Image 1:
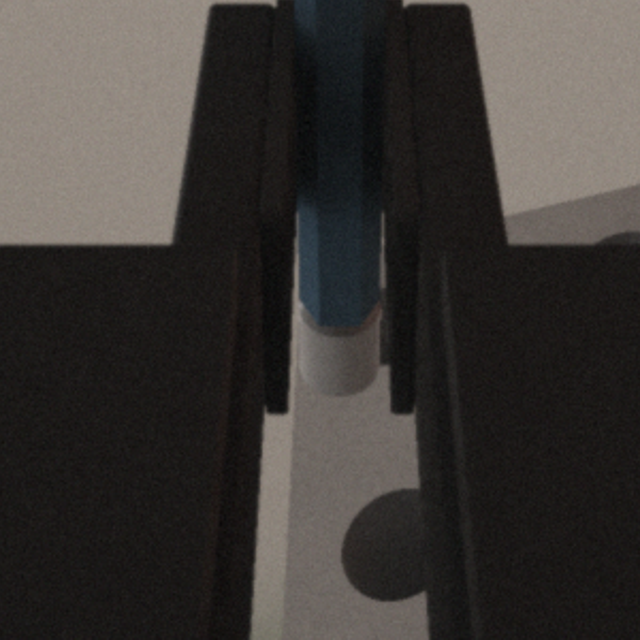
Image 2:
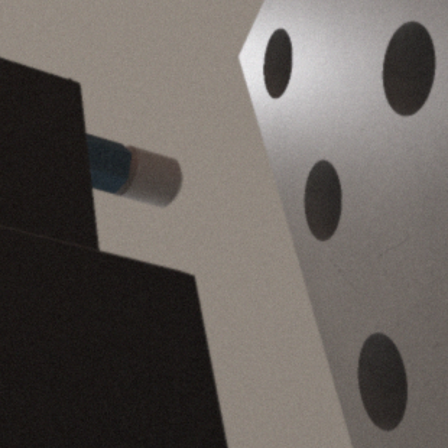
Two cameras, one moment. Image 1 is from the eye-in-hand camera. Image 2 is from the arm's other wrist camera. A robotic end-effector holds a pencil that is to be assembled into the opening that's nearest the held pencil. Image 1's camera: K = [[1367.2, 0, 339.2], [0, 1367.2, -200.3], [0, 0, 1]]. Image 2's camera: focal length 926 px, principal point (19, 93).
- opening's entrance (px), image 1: (398, 542)
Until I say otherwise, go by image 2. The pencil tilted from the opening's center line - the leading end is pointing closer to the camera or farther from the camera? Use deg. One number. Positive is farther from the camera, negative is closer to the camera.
13.6
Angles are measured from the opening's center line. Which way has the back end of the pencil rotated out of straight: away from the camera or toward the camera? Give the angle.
Toward the camera, 13.6°
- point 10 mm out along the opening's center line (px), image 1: (373, 486)
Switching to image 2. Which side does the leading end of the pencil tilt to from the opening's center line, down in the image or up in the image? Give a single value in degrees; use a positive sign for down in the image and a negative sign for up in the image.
11.5
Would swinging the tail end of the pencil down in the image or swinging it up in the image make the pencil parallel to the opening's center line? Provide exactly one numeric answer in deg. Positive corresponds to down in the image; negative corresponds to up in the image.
11.5
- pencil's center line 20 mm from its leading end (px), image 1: (339, 227)
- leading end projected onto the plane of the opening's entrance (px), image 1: (411, 534)
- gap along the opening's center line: 27.5 mm
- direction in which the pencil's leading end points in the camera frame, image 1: [0.00, 0.91, 0.41]
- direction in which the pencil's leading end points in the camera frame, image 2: [0.90, 0.28, 0.34]
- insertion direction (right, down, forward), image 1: [0.30, 0.86, 0.40]
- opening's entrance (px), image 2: (322, 200)
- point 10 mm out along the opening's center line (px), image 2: (267, 197)
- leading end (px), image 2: (171, 184)
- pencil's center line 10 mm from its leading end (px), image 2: (120, 169)
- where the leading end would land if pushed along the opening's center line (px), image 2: (324, 191)
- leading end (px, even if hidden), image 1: (339, 371)
